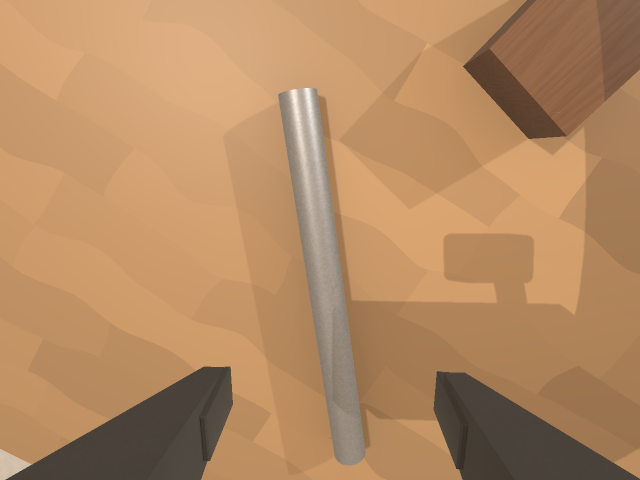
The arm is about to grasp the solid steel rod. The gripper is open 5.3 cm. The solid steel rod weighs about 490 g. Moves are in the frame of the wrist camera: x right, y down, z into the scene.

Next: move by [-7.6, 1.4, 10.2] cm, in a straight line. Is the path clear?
Yes.

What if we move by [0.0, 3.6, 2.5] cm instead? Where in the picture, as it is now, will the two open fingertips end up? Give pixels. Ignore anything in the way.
[250, 462] and [410, 467]
